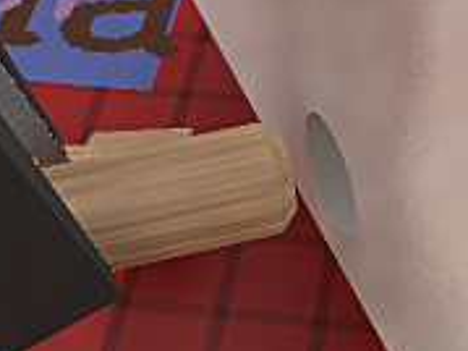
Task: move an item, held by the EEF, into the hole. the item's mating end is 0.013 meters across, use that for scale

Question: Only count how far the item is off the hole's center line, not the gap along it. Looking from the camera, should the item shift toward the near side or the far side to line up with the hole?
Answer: Far side
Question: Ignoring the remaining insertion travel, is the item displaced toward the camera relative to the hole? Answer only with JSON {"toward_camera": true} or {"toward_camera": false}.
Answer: {"toward_camera": true}
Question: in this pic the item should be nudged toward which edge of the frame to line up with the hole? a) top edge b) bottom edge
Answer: b
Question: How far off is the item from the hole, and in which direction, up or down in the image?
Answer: 1.6 mm up
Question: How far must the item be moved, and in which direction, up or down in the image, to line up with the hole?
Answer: 1.6 mm down
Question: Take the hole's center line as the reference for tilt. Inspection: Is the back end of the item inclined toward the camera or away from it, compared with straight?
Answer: The back end is inclined 5° away from the camera.
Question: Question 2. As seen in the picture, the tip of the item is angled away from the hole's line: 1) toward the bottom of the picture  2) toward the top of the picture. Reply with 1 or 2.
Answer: 1
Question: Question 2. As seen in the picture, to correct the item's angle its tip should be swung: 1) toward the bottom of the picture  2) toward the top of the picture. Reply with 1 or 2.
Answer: 2
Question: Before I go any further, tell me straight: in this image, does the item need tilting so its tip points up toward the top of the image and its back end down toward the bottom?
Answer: Yes
